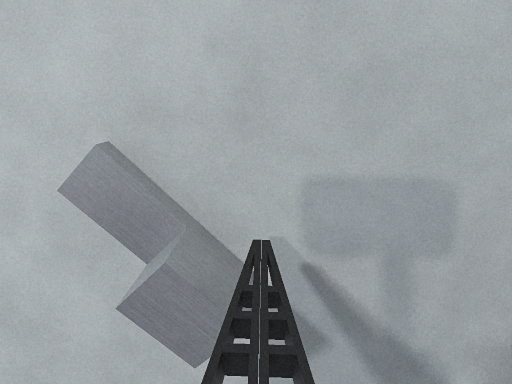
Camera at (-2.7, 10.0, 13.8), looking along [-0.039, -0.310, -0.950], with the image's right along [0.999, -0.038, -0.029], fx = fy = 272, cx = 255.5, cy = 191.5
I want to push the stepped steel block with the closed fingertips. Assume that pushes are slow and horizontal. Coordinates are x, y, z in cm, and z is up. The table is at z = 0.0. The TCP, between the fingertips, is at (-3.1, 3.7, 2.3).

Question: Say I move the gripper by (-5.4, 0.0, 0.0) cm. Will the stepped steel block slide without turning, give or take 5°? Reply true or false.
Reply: false

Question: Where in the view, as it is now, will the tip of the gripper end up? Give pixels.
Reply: (149, 246)

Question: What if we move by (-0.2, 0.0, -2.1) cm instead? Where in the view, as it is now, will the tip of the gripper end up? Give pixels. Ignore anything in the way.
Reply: (258, 224)

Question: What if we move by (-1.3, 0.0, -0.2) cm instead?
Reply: (234, 241)
